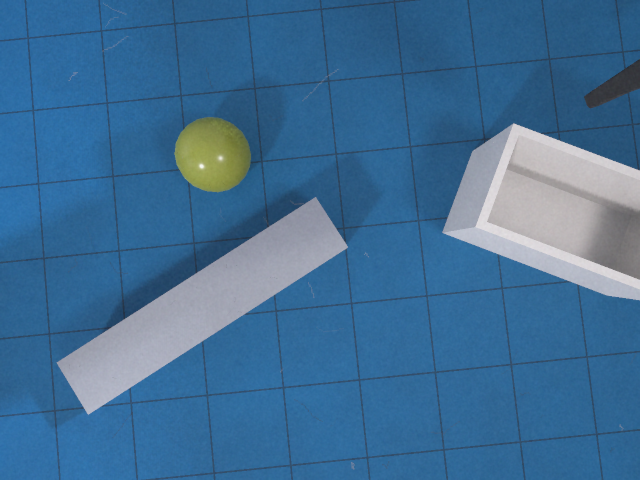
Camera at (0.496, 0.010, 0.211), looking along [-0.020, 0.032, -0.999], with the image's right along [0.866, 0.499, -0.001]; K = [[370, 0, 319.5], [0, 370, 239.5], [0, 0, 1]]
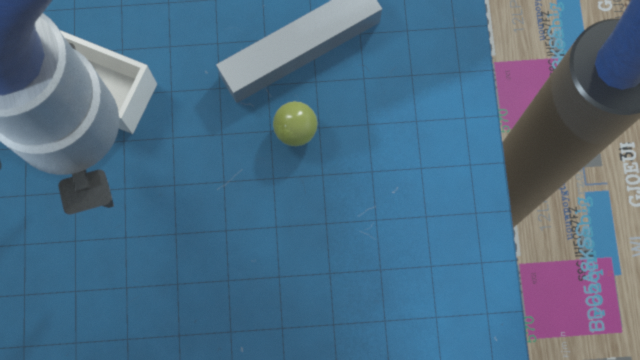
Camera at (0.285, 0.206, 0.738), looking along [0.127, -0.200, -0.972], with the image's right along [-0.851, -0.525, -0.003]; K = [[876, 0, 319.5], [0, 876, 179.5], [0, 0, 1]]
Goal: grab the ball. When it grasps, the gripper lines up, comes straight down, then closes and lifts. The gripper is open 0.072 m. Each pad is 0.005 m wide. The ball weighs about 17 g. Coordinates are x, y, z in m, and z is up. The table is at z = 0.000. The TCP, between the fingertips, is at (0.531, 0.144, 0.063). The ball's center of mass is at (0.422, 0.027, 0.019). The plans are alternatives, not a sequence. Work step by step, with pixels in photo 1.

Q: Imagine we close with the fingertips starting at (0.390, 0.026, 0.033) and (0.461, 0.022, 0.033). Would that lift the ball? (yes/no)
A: Open fingertips: (145, 116) and (269, 196)
Their height above the table: 0.033 m
Way in: clear.
The fingers overlap it by 0.005 m from their tips.
They meet a corner or a slope.
That's too steep for friction to hold.
Answer: no

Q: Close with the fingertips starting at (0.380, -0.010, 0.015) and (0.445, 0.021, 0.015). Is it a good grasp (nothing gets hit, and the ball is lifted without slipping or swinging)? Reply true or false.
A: Open fingertips: (113, 178) and (247, 188)
Their height above the table: 0.015 m
Way in: clear.
The fingers overlap it by 0.018 m from their tips.
They only catch its edge, so the first finger pushes it aside.
Answer: false
